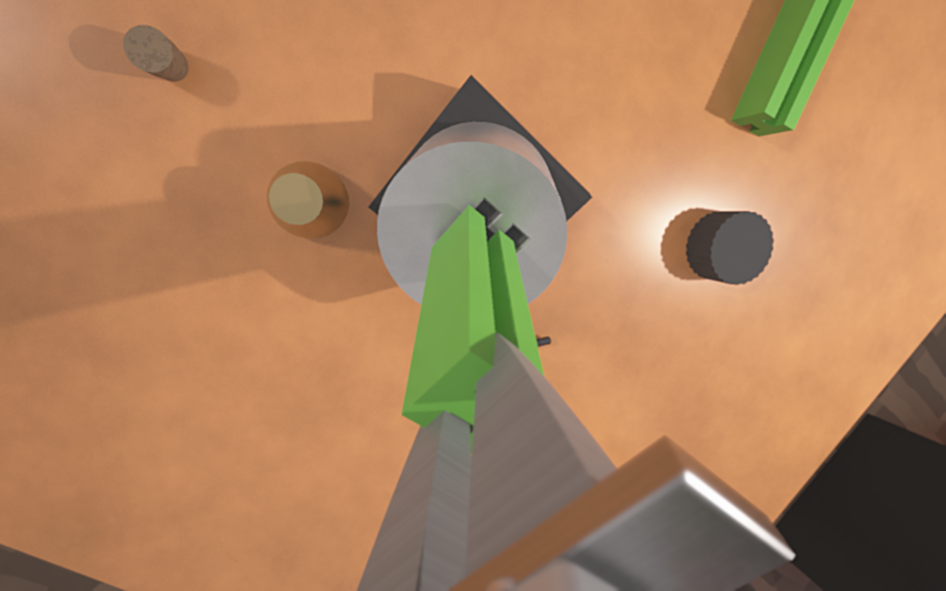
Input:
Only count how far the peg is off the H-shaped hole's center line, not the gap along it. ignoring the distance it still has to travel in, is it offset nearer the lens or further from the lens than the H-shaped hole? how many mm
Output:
further from the lens, 1.4 mm
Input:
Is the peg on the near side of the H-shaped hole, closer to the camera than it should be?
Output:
No
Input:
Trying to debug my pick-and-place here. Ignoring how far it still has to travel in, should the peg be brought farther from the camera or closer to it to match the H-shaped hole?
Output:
Closer
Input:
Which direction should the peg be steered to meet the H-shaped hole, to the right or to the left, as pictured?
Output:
It should be steered to the right.
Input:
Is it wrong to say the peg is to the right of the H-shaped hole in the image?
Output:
Yes
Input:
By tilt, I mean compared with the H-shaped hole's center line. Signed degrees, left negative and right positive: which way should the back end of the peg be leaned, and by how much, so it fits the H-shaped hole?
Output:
-4.2°
